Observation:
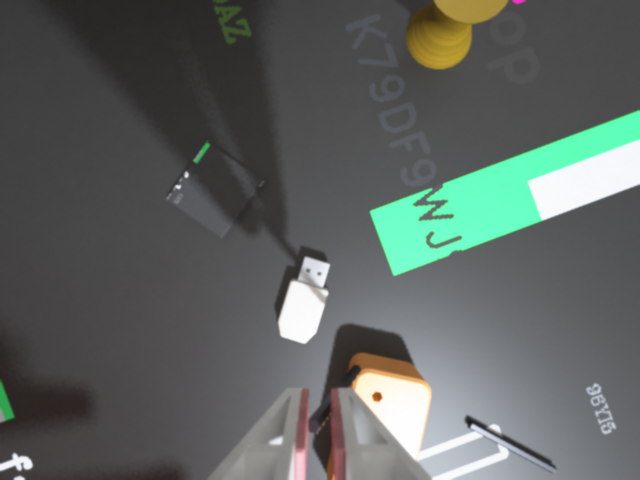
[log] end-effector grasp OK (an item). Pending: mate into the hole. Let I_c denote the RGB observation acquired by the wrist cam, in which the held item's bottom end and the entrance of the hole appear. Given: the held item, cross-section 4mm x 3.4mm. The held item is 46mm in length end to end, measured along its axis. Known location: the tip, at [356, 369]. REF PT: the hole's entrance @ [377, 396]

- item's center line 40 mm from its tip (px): [320, 416]
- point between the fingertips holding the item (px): [320, 405]
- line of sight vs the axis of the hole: 28 degrees
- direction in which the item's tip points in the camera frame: [0.35, 0.07, 0.94]
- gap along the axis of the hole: 11 mm
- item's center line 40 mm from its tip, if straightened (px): [374, 433]
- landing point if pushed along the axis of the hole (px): [353, 358]
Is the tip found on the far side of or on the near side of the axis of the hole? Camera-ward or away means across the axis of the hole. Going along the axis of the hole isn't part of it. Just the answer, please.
near side
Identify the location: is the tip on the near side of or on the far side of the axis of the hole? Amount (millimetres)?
near side, 18 mm
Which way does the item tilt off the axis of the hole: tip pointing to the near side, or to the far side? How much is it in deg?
far side, 11 degrees
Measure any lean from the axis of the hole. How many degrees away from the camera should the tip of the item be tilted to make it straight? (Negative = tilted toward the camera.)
-11°
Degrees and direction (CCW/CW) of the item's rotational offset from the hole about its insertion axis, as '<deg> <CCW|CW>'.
12 CCW
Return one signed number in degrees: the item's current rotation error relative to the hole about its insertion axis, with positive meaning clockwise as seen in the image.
-12
